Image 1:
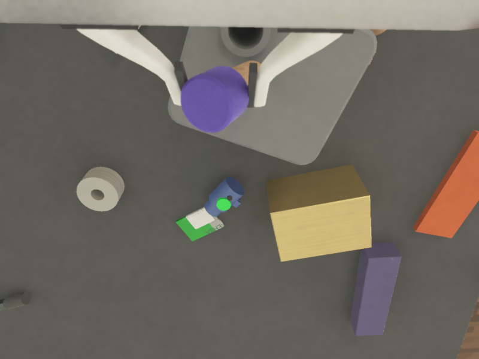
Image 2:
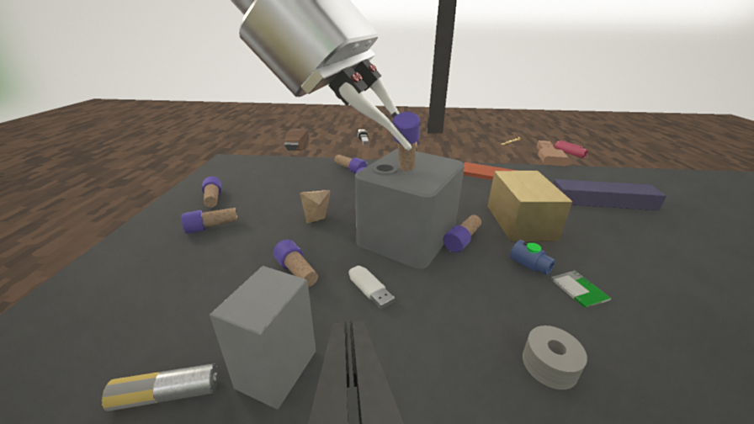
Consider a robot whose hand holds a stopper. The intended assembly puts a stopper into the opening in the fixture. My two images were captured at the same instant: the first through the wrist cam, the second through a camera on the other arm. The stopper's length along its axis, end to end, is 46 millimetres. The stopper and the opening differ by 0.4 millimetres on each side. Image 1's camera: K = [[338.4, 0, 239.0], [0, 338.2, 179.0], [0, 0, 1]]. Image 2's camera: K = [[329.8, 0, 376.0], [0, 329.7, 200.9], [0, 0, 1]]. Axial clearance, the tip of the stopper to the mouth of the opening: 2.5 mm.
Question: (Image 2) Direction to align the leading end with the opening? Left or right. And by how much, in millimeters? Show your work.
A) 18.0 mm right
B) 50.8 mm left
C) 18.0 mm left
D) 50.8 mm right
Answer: Leading end at (407, 165), opening at (385, 167)
Gap along the axis ≈ 2.5 mm
Pushed straight in, it lands at (406, 168)
Its miss has a component of 21.9 px right
Scale that way ≈ 1.22 px/mm
Offset = 21.9 / 1.22 = 18.0 mm
Answer: C
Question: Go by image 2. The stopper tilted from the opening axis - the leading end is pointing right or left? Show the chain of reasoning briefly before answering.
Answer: Leading end at (407, 165)
30 mm back along its center line: (406, 136)
If it were straight, that would be at (409, 129)
The difference has a component of 2.7 px left
At about 1.32 px/mm, that's 2.7 / 1.32 = 2.0 mm
Its tail end leans asin(2.0 / 30) = 4° that way, so its leading end points right
Answer: Right
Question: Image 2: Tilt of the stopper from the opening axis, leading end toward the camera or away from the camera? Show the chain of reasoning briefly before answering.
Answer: If it were straight, the stopper would be seen about 67° from end-on
It's seen about 46° from end-on
Its tail end leans 67 - 46 = 21° toward the camera, so its leading end points away from the camera
Answer: Away
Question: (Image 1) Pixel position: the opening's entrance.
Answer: (245, 30)
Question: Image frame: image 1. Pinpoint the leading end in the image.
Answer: (252, 75)
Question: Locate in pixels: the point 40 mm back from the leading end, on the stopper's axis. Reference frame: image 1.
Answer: (212, 101)
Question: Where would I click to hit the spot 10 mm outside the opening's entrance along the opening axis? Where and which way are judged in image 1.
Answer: (246, 34)
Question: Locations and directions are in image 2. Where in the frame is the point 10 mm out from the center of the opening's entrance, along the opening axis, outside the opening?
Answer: (385, 156)
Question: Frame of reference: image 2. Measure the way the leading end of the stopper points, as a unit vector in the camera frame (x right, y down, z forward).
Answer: [0.08, 0.64, 0.76]
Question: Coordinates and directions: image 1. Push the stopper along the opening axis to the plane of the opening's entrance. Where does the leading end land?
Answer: (252, 74)
